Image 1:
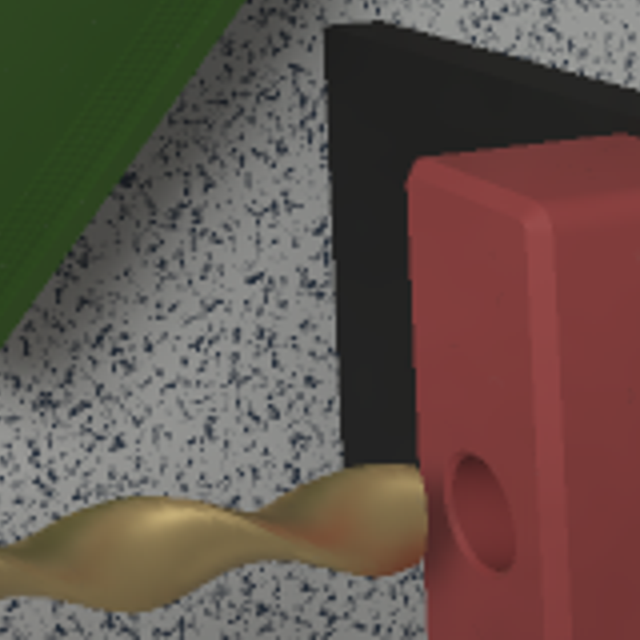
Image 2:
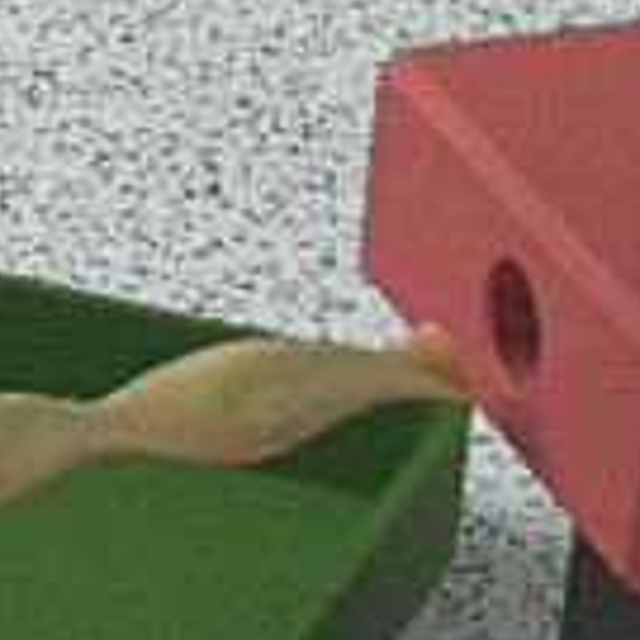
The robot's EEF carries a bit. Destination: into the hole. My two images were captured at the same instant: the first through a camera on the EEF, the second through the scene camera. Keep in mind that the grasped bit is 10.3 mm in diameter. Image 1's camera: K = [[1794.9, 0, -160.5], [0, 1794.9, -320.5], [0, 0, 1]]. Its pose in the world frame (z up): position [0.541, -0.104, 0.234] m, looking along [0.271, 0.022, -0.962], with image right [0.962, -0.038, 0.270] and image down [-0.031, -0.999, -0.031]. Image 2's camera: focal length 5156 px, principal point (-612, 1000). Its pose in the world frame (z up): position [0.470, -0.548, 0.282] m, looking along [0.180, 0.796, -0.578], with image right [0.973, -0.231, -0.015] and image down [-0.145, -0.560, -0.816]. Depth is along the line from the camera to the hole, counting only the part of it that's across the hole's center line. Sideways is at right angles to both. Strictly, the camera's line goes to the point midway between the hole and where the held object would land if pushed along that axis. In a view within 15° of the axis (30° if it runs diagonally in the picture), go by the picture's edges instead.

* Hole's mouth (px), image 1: (478, 514)
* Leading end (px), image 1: (415, 514)
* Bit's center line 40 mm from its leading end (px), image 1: (41, 566)
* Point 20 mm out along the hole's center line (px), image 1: (302, 546)
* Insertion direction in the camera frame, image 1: [0.96, -0.03, 0.27]
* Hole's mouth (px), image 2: (510, 327)
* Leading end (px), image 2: (446, 362)
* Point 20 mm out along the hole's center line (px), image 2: (290, 355)
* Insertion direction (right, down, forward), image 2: [0.97, -0.15, 0.18]
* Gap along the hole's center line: 5.7 mm
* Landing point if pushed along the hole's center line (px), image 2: (508, 354)
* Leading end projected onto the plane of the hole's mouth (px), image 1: (463, 505)
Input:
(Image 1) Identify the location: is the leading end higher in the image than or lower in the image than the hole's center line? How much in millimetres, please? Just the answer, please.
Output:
Higher, 1.0 mm
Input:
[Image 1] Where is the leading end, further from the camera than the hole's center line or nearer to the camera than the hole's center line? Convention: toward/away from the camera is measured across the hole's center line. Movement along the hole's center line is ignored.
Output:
Further
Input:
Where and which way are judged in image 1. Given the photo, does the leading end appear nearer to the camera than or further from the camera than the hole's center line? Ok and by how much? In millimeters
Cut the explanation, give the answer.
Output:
Further, 2.3 mm
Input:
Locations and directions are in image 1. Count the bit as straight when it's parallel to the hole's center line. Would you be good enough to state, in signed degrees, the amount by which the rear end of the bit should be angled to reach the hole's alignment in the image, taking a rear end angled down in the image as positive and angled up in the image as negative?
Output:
+1.8°
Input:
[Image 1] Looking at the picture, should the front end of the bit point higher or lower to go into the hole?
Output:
higher
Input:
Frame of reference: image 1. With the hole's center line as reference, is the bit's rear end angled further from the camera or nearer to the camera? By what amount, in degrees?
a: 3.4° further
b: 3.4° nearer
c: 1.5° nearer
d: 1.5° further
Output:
a
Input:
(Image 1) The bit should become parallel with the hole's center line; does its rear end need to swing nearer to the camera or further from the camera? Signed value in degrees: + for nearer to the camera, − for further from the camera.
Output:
3.4
